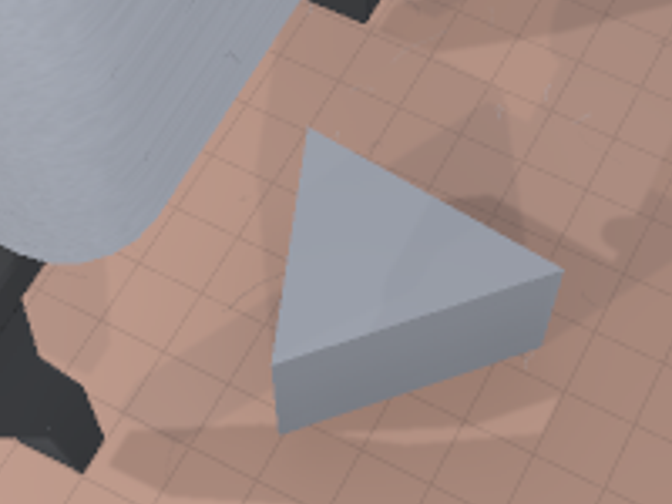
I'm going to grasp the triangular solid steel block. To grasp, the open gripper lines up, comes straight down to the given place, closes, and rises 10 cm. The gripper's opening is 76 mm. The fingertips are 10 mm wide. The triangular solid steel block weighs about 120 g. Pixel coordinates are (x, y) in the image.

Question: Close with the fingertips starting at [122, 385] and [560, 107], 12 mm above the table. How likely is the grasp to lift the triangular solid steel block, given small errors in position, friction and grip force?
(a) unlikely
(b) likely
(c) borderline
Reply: c
